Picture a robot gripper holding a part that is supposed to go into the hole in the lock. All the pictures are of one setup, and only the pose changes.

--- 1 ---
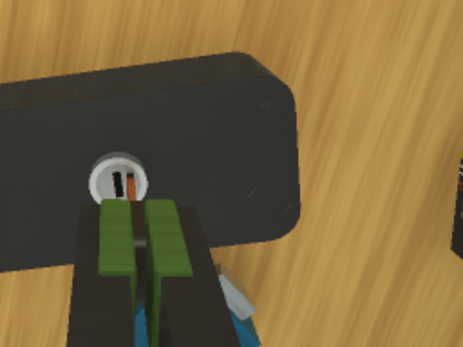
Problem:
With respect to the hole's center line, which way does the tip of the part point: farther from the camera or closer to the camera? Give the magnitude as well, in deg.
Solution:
0°
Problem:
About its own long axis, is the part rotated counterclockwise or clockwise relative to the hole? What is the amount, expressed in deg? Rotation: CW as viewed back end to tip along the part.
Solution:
clockwise, 8°
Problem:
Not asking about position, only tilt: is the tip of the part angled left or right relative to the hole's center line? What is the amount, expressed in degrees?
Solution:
0°
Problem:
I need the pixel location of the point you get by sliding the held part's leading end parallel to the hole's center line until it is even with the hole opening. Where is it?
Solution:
(129, 173)

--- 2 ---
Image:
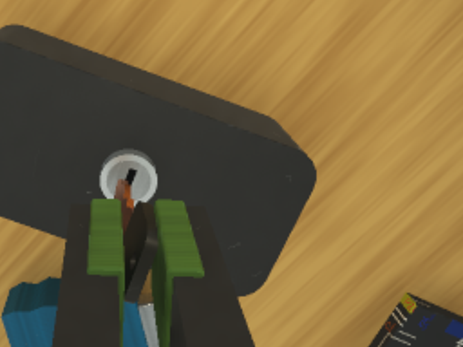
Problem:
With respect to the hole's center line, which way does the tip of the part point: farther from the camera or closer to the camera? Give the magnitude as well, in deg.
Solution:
farther, 2°
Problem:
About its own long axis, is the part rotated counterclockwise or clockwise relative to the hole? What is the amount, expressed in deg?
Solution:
counterclockwise, 1°
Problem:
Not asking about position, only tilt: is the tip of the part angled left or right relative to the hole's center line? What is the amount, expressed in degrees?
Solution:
left, 5°
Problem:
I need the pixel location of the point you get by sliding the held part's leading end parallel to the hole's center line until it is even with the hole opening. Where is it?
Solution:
(120, 178)

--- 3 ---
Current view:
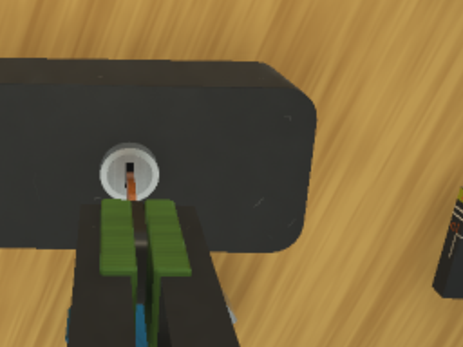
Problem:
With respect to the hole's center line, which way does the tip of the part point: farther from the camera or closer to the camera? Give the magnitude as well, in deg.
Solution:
0°
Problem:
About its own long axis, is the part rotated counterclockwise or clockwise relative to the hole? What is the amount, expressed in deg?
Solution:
0°
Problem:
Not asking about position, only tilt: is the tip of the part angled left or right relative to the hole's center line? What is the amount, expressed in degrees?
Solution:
0°
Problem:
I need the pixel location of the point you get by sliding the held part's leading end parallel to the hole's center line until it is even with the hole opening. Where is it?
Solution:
(129, 175)

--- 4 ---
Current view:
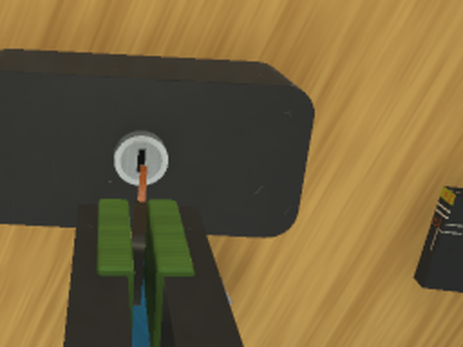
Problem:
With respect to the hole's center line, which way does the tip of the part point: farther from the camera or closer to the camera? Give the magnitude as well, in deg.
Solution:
closer, 3°
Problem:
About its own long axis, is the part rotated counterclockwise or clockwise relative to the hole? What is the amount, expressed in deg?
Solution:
counterclockwise, 1°
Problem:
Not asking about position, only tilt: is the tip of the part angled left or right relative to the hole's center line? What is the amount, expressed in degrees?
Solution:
right, 6°
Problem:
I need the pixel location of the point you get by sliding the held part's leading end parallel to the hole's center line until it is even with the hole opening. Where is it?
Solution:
(140, 148)

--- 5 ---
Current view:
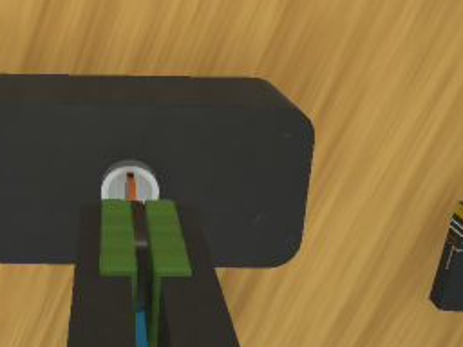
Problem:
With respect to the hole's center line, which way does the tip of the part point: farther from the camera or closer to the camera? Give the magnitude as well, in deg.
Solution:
0°
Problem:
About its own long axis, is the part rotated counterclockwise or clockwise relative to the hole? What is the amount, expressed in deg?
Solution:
0°
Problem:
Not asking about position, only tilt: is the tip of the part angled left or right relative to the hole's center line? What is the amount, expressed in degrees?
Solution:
0°
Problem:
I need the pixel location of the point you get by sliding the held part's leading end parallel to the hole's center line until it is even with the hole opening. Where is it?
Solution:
(129, 174)

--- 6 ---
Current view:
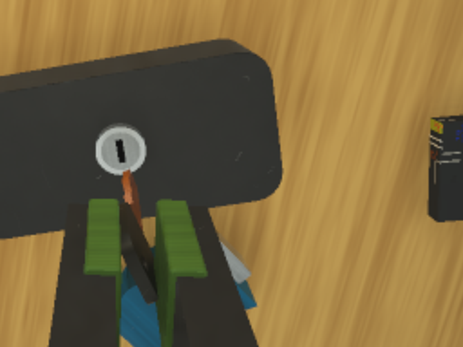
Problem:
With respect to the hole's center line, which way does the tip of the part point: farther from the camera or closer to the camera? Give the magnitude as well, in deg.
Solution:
closer, 4°
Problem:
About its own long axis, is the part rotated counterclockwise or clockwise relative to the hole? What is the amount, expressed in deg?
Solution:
counterclockwise, 14°
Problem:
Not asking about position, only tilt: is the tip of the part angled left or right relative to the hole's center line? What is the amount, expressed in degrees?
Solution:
left, 1°
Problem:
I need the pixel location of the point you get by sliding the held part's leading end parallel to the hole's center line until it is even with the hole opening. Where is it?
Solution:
(125, 144)

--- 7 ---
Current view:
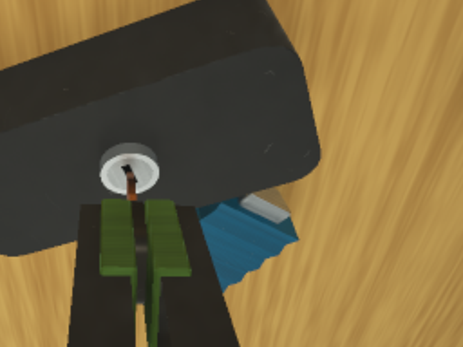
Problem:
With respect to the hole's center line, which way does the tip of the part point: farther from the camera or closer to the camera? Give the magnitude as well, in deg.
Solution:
farther, 21°
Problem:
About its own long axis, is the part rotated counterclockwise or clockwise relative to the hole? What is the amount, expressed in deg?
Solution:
clockwise, 23°
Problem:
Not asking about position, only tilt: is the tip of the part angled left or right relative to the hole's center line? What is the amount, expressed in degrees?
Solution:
0°
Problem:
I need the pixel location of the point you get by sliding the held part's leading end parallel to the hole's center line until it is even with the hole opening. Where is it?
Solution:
(129, 174)

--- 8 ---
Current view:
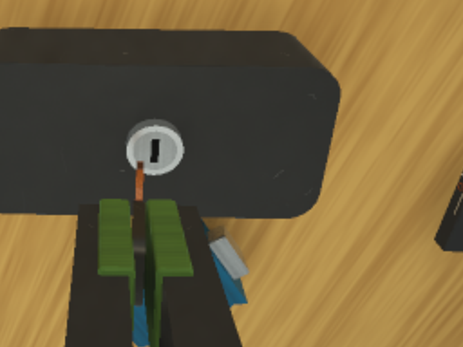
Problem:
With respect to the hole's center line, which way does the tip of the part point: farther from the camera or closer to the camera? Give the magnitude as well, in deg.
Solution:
farther, 3°
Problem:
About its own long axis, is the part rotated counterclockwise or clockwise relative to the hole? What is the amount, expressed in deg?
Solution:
0°
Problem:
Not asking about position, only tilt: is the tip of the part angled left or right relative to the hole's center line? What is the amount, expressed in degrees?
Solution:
right, 4°
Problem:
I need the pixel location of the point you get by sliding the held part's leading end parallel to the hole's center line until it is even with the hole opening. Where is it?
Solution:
(138, 151)
